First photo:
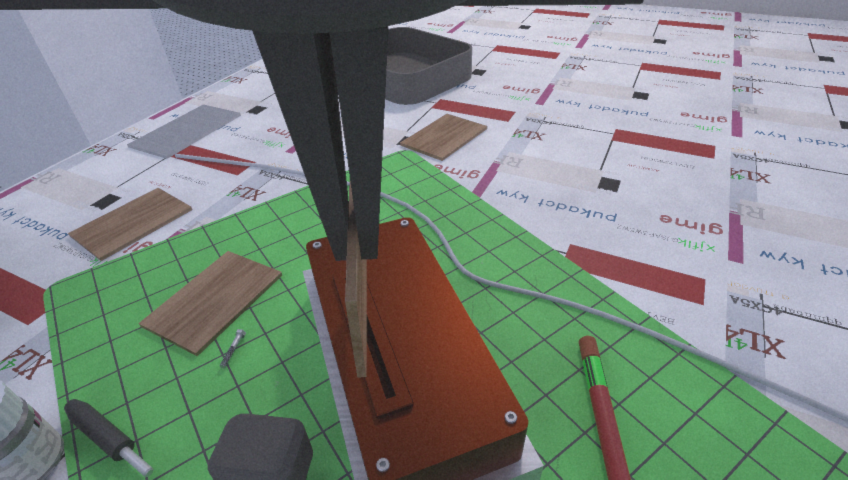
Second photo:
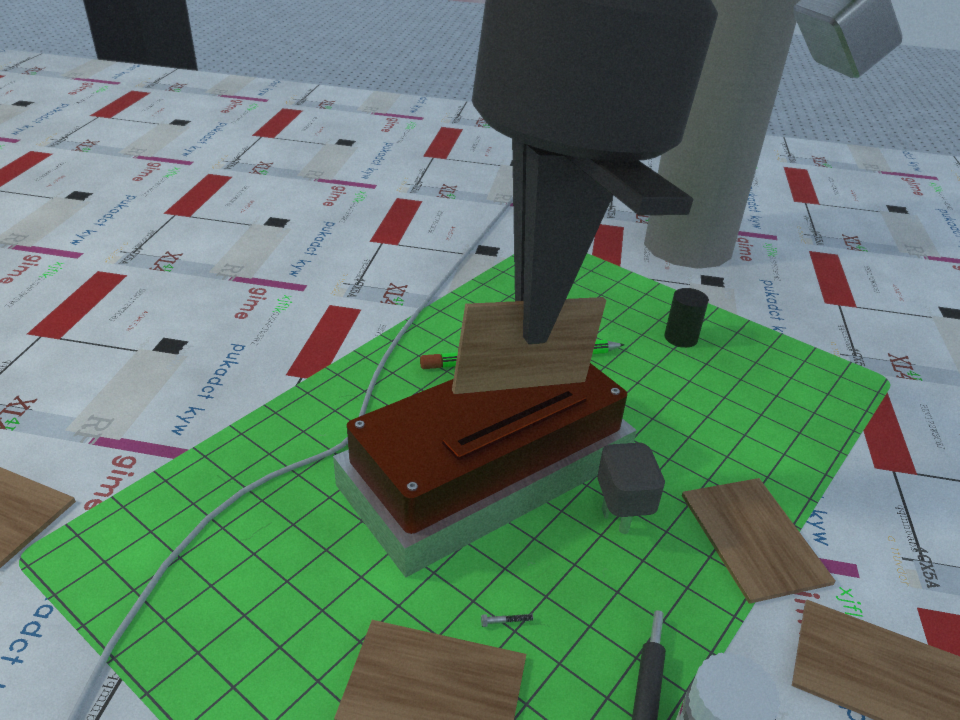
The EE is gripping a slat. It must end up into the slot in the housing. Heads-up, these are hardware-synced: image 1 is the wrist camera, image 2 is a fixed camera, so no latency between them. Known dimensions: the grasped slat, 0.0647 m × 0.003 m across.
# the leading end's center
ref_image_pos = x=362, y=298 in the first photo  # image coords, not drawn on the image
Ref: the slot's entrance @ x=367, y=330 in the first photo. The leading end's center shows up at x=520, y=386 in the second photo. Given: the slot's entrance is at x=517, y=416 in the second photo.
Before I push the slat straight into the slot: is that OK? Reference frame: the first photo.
No. Swing the slat's rear end 8° farther from the camera, pivoting on its leading end. Turn it 15° counterclockwise, as seen from its rear end. Then guide it straight in.
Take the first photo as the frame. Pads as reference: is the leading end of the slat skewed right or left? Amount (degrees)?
0°
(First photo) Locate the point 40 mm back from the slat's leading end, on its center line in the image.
x=353, y=224
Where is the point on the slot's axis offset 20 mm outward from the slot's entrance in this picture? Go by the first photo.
x=361, y=295
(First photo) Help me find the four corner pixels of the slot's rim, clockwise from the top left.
x=345, y=278, x=352, y=276, x=396, y=395, x=386, y=399
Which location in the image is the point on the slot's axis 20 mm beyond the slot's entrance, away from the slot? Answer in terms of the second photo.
x=520, y=383
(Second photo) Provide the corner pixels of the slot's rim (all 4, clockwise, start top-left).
x=457, y=440, x=568, y=390, x=573, y=394, x=461, y=445
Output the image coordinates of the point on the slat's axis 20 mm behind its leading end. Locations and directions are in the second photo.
x=528, y=348
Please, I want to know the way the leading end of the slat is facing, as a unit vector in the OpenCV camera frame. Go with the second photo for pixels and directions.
[-0.15, 0.83, 0.53]
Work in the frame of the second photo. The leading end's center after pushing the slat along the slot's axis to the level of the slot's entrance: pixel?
x=517, y=416
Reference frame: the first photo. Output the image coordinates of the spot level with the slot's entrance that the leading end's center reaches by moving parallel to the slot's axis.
x=367, y=329
